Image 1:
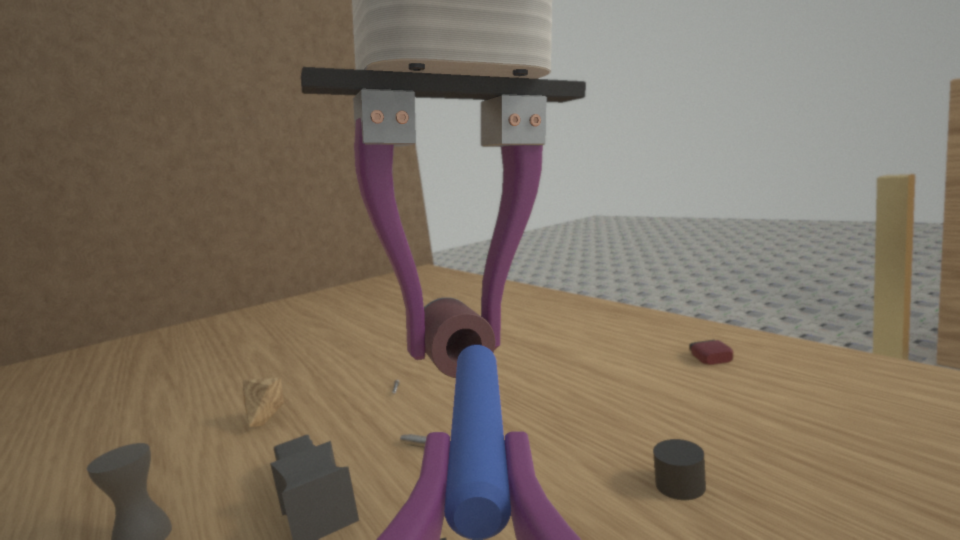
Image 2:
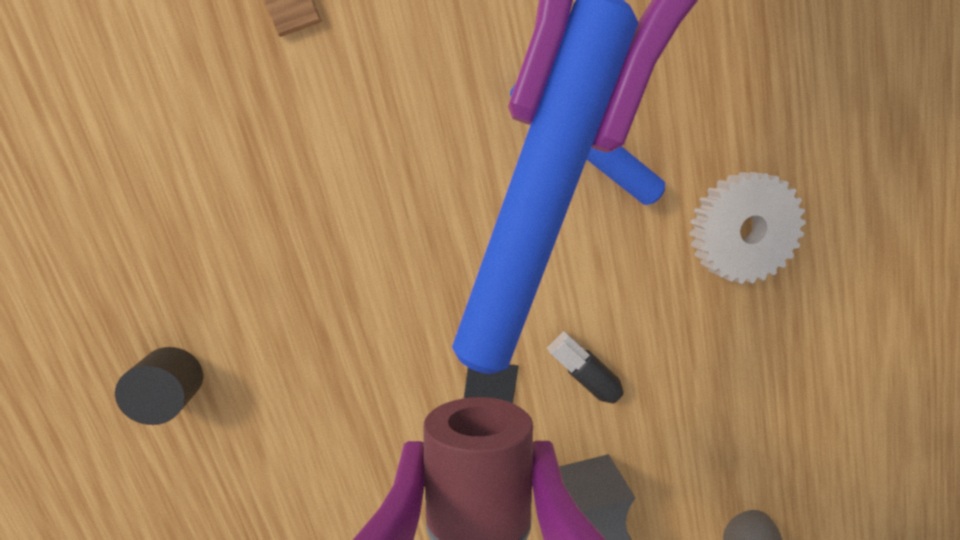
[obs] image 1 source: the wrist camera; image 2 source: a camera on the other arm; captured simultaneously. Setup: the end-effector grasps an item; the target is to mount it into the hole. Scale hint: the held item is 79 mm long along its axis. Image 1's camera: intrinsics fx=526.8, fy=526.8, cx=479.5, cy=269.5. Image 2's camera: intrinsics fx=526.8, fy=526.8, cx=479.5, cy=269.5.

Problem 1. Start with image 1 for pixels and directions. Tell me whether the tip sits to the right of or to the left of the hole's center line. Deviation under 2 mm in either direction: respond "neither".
neither
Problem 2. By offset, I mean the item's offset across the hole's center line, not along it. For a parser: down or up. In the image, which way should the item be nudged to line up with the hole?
up
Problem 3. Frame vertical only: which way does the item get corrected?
Toward the top
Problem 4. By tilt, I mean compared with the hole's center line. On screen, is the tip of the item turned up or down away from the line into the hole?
up
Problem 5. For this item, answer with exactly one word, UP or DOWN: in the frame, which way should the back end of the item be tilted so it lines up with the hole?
UP
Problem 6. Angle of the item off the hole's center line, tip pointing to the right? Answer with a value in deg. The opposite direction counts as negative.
+19
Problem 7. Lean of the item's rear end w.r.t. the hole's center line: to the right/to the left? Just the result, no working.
Left
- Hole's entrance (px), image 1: (464, 346)
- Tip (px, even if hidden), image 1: (476, 361)
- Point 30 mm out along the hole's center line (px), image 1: (494, 376)
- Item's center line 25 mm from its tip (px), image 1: (477, 394)
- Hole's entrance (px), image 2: (478, 420)
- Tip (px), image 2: (477, 363)
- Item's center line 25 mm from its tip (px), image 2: (515, 258)
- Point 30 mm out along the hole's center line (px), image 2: (477, 292)
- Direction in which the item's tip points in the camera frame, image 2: [-0.33, 0.93, 0.17]
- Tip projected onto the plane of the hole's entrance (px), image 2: (477, 418)
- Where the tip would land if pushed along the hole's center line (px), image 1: (464, 348)
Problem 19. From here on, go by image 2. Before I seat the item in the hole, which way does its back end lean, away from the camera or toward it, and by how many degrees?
Away from the camera, by 2 degrees.
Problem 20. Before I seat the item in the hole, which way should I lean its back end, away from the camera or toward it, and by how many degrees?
Toward the camera, by 2 degrees.
